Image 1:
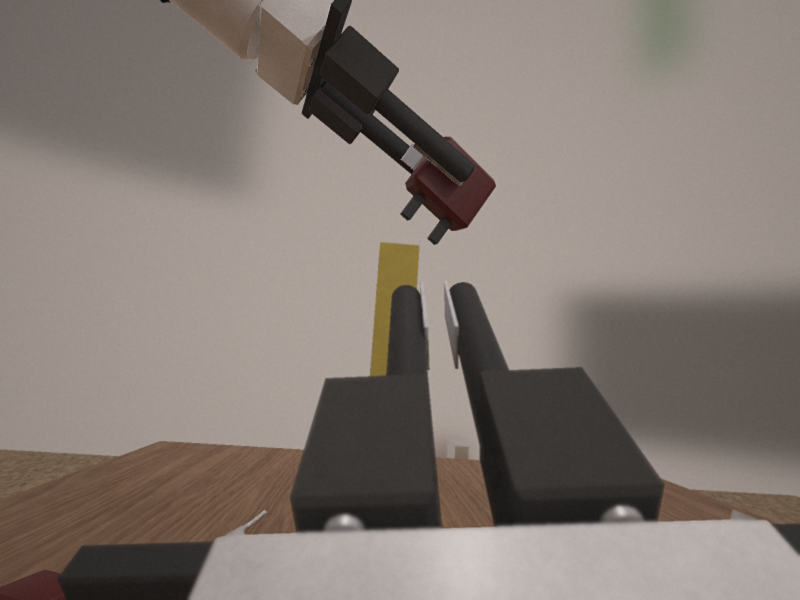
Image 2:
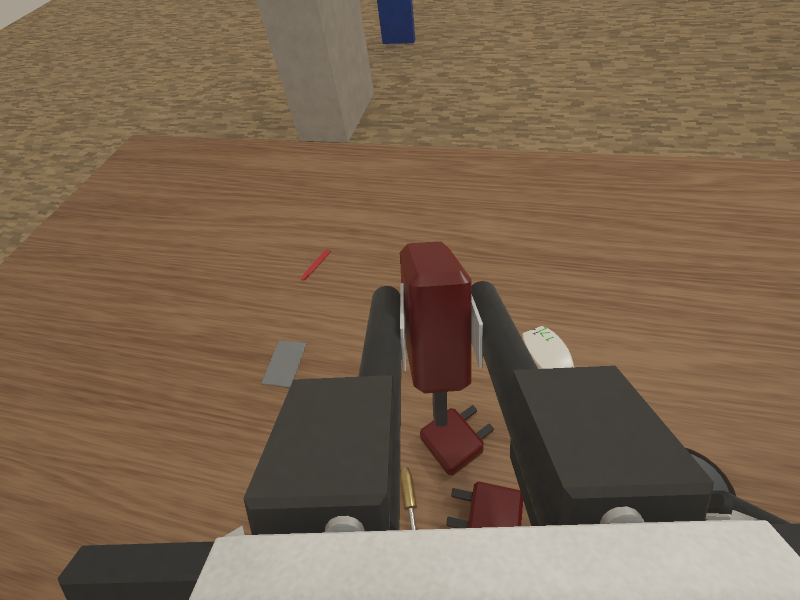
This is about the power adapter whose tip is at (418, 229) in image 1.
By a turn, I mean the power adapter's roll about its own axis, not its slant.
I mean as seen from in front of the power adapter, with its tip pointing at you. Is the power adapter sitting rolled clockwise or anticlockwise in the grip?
clockwise
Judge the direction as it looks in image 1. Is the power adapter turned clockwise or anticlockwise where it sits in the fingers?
clockwise
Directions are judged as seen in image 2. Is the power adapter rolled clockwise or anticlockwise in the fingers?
anticlockwise
